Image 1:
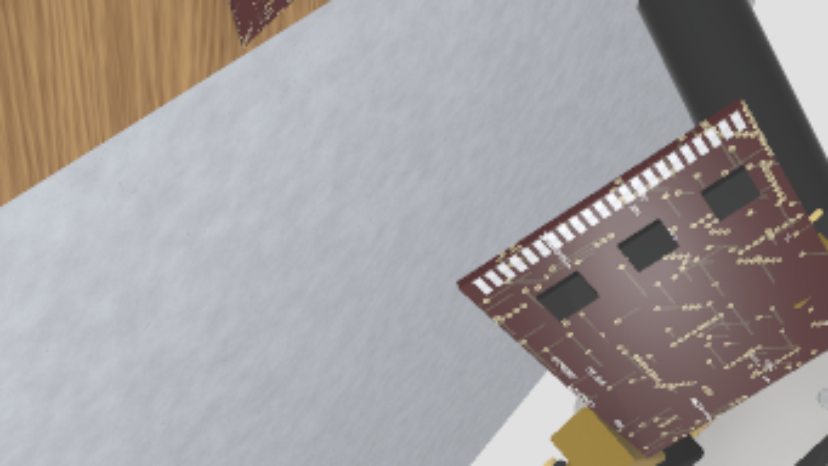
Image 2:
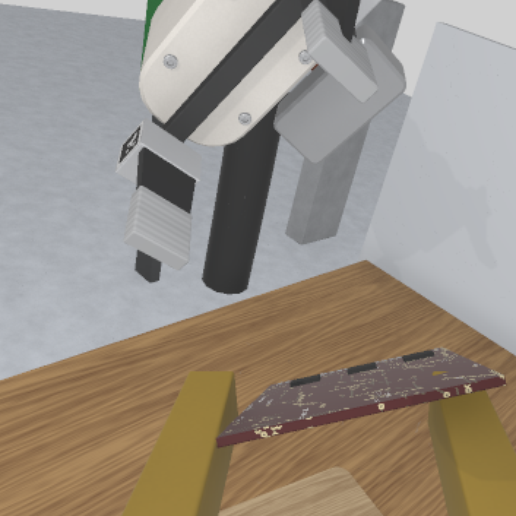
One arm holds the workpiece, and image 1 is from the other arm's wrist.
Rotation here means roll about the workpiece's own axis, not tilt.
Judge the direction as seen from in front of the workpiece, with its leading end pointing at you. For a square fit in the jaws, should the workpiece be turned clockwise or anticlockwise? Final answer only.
Anticlockwise
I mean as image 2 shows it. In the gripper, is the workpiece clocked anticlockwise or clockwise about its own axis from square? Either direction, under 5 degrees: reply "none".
Anticlockwise
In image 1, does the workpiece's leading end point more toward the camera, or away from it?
Toward
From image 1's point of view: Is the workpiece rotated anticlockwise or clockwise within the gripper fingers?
Clockwise
